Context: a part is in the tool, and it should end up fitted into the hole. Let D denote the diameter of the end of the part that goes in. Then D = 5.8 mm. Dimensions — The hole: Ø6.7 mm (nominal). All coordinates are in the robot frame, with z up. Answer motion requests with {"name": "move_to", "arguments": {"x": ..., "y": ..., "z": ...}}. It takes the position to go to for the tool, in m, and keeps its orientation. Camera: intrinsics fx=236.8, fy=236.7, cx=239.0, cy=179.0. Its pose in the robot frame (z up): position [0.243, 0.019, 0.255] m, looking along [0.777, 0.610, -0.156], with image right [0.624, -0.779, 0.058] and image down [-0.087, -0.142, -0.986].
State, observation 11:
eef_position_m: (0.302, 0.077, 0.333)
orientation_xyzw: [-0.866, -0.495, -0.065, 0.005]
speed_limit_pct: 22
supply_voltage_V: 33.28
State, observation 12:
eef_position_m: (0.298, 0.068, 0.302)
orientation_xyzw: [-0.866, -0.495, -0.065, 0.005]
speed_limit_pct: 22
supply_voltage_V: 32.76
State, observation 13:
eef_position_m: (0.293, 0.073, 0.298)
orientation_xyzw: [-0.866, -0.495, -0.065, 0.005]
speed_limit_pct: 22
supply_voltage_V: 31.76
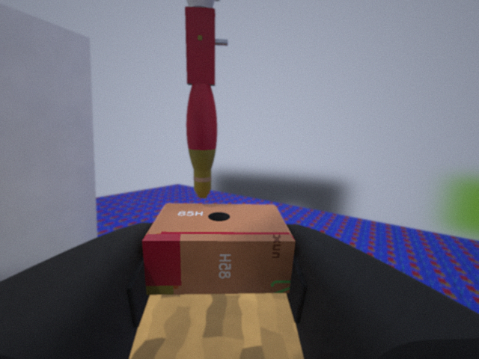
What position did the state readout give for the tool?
(0.293, 0.073, 0.298)
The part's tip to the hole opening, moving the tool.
{"name": "move_to", "arguments": {"x": 0.291, "y": 0.063, "z": 0.294}}
